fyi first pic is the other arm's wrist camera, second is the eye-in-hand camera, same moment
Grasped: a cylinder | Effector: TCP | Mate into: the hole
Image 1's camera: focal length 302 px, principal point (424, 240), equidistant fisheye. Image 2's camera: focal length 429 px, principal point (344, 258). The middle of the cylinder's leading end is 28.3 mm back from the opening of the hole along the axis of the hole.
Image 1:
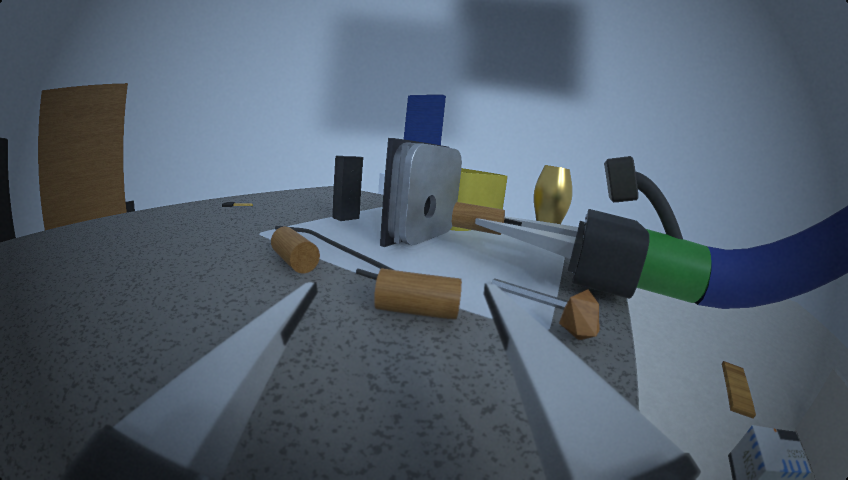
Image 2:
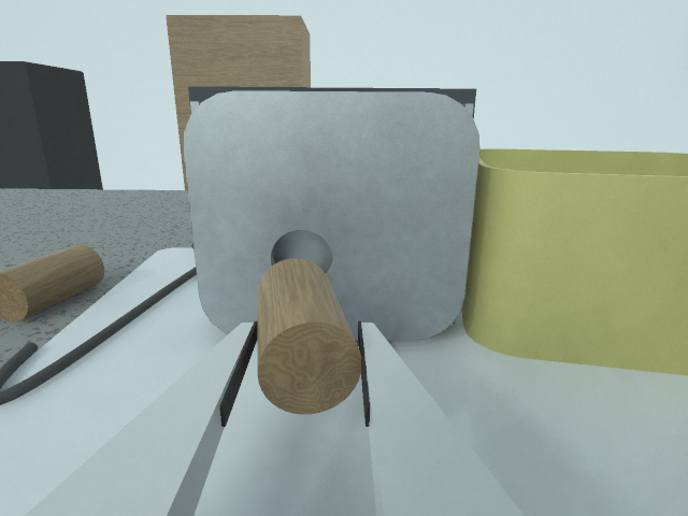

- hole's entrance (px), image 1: (430, 206)
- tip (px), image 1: (455, 214)
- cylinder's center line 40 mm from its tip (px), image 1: (496, 221)
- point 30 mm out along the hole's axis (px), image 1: (457, 212)
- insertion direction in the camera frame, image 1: [-0.85, -0.23, 0.47]
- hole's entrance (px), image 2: (301, 260)
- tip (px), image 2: (294, 292)
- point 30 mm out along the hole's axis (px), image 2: (294, 289)
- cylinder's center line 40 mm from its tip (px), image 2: (307, 355)
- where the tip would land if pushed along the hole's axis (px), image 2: (301, 264)
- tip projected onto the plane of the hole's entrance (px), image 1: (430, 208)
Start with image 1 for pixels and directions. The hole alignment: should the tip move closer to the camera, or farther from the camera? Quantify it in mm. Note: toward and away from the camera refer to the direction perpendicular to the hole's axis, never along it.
closer, 0.3 mm
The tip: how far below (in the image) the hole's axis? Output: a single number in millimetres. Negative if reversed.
2.0
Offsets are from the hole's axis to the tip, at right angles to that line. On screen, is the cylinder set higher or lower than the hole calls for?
lower
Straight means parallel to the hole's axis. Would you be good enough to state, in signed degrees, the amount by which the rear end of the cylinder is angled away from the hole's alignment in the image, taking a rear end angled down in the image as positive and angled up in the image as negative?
-2°
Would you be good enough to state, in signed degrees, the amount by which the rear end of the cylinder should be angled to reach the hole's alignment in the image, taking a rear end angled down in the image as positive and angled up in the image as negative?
+2°
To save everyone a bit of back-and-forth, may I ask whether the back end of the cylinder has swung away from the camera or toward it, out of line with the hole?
Away
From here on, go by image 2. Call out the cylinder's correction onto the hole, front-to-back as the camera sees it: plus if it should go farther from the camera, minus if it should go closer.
-1.9 mm
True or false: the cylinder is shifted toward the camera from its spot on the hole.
False
